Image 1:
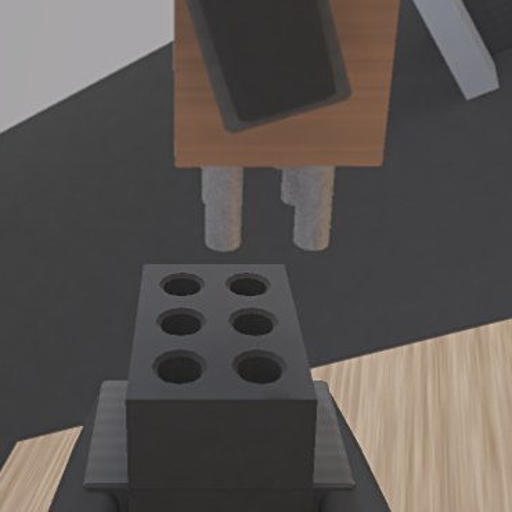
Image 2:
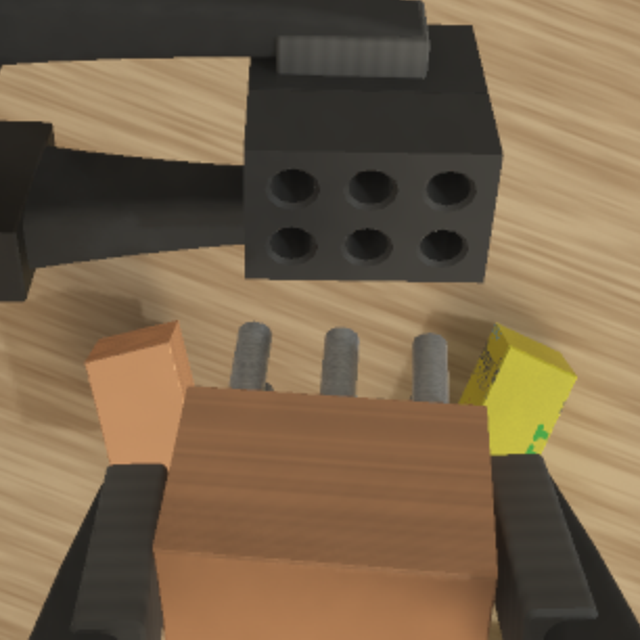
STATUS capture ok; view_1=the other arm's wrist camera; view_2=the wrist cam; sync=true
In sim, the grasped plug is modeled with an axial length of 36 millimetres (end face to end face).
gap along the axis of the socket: 24.0 mm
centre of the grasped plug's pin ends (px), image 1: [257, 198]
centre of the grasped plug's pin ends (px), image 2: [341, 368]
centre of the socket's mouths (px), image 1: [217, 321]

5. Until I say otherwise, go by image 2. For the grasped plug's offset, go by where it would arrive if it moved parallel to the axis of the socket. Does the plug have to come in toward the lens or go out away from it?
in

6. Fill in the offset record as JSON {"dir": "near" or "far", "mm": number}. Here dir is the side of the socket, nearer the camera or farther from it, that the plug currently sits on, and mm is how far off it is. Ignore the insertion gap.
{"dir": "far", "mm": 5.3}
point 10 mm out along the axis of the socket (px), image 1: [217, 266]
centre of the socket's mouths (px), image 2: [368, 219]
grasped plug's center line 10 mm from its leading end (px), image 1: [259, 138]

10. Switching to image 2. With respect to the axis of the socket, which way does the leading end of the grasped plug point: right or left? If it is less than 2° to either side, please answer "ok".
right

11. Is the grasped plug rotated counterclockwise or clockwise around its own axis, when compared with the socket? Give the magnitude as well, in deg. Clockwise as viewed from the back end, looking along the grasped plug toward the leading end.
counterclockwise, 2°

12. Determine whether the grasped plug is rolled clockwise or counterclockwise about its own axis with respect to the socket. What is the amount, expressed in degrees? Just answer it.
counterclockwise, 2°
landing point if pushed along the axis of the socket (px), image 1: [253, 338]
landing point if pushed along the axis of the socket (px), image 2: [336, 245]

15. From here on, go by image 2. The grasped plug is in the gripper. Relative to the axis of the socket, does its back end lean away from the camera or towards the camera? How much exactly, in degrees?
0°

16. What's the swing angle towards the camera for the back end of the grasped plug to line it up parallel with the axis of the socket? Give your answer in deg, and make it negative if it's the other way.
0
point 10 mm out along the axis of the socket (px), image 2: [372, 266]
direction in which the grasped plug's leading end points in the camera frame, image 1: [-0.01, 0.94, 0.35]

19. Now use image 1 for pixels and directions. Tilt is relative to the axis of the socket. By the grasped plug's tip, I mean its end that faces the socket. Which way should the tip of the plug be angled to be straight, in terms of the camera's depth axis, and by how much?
Toward the camera, 5°

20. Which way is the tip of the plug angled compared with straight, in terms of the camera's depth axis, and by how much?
Away from the camera, 5°
